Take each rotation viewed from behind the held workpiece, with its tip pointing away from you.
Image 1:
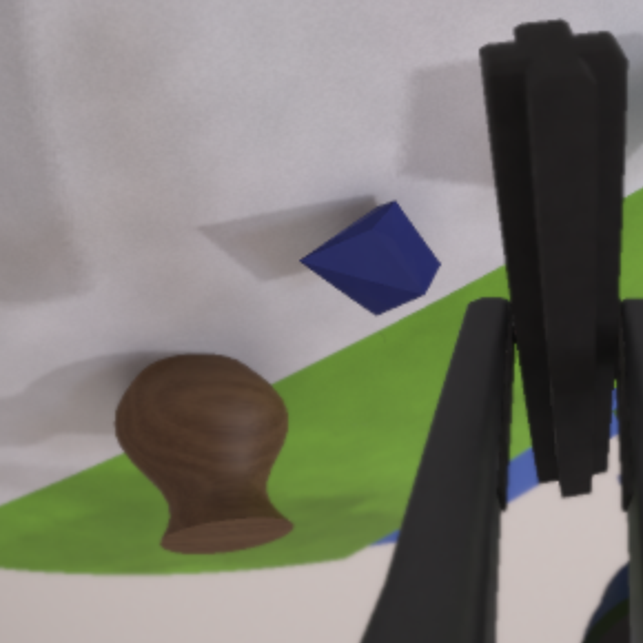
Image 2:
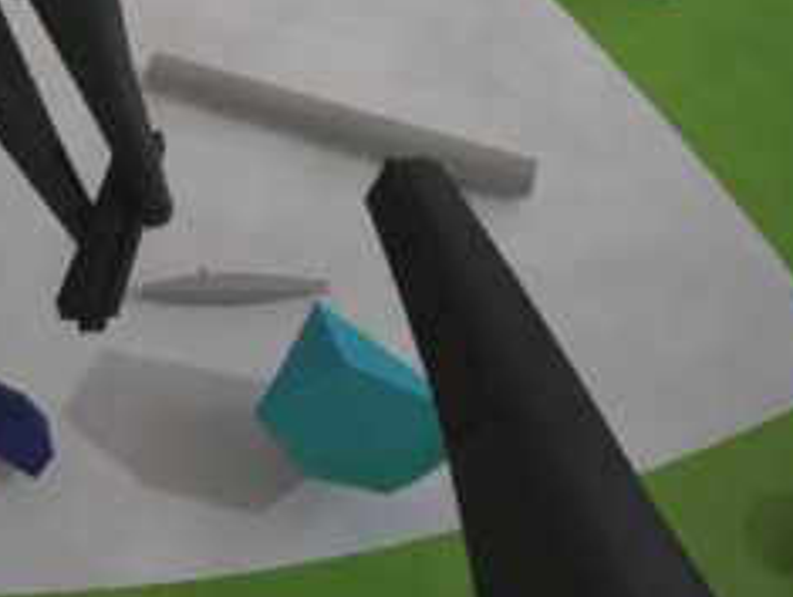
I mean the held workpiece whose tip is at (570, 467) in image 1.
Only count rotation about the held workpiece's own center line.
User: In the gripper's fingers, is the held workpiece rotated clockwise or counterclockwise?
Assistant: counterclockwise
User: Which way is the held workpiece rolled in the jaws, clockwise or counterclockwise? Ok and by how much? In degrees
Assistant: counterclockwise, 10°
